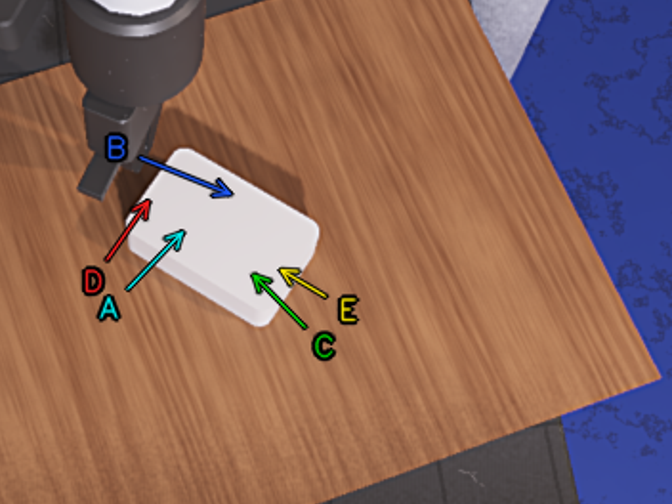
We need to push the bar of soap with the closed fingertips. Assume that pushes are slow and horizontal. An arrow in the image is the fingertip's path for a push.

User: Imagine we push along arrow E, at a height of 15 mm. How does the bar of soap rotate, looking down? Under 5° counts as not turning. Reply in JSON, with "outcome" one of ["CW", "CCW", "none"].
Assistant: {"outcome": "none"}
